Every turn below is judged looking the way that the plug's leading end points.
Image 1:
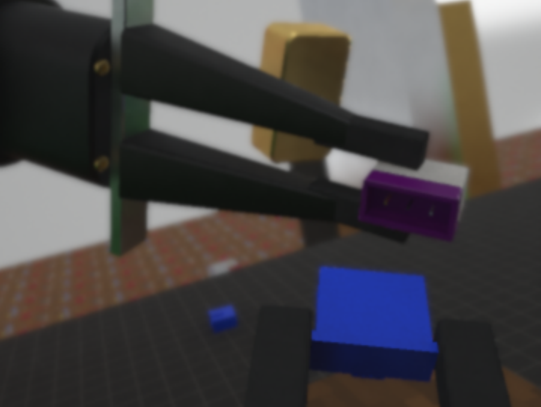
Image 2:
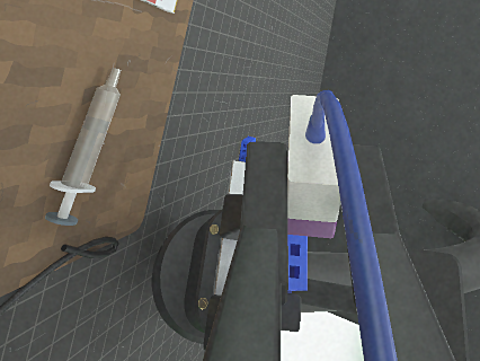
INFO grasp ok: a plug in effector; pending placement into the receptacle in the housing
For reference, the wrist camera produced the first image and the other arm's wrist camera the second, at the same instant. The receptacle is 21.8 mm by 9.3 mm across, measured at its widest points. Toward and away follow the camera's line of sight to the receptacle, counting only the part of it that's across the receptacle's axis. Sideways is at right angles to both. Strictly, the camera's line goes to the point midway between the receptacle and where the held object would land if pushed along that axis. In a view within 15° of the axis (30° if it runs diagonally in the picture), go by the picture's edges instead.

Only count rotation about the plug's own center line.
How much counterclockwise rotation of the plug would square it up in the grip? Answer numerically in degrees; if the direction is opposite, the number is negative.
2
